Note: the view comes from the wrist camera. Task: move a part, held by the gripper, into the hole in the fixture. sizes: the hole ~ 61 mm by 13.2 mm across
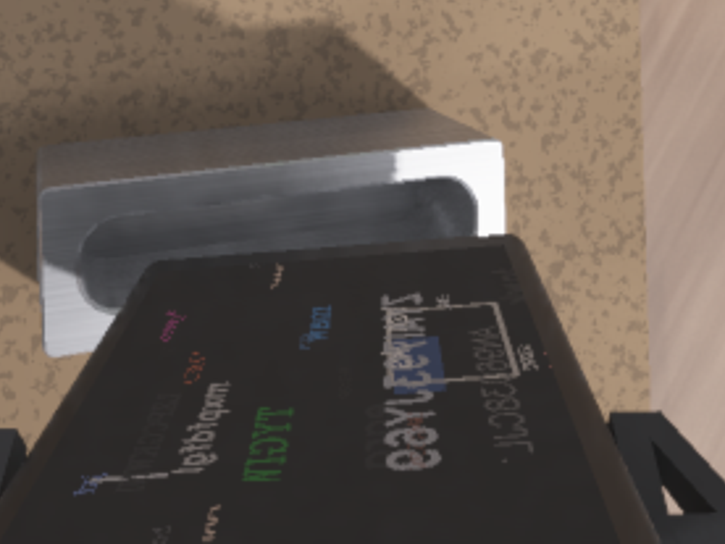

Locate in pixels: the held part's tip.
(335,273)
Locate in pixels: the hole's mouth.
(290,241)
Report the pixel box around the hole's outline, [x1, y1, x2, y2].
[79, 174, 476, 316]
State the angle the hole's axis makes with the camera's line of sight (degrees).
22
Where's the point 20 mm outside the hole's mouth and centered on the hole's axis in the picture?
(328,285)
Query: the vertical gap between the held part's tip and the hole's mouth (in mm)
9.2
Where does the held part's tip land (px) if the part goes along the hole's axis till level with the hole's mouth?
(317,253)
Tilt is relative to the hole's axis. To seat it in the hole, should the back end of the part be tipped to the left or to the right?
right
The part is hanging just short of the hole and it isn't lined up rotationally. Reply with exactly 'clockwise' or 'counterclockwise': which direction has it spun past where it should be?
counterclockwise
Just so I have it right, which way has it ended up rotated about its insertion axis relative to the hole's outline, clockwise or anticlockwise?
Anticlockwise
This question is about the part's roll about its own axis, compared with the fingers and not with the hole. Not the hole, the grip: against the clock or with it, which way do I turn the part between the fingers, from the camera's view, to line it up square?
with
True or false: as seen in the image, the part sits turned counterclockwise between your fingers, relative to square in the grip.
True
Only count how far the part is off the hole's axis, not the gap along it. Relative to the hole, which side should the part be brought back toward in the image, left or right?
Left
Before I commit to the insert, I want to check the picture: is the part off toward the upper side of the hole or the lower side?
It's off toward the lower side in the picture.
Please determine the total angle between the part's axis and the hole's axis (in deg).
19
